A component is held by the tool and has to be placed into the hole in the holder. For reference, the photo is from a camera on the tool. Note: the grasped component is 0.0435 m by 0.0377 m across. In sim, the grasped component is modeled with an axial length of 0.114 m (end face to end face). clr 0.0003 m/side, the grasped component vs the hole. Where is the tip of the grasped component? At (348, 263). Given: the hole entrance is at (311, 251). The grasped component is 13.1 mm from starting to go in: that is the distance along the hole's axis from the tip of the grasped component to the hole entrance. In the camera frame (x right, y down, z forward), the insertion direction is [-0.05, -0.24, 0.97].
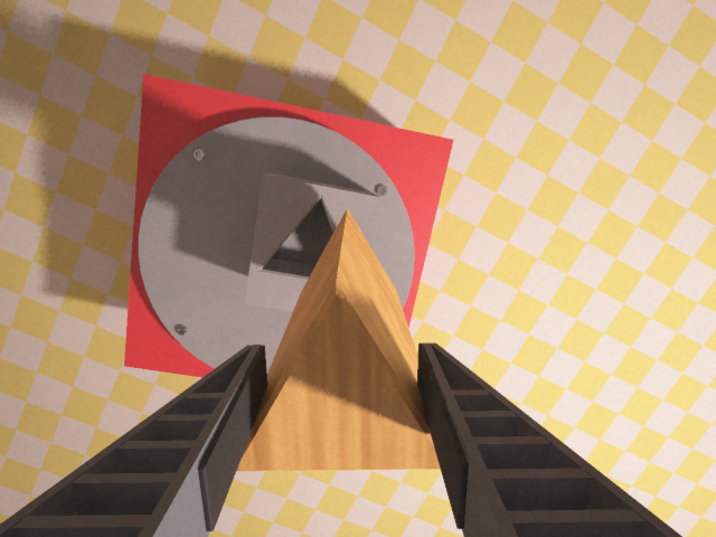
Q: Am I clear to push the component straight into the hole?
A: No. Tilt the component's back end 3° to the right, pivoting on its leading end. Turn it 12° clockwise, as seen from its back end. Move the component 17 mm to the left and 3 mm toward the top of the picture. Then push it straight in.

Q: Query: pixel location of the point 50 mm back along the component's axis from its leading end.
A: (346, 299)

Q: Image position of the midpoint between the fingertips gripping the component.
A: (342, 365)

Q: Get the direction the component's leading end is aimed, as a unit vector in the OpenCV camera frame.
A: [0.00, -0.26, 0.97]

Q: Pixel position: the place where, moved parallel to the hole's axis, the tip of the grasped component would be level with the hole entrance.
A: (347, 257)
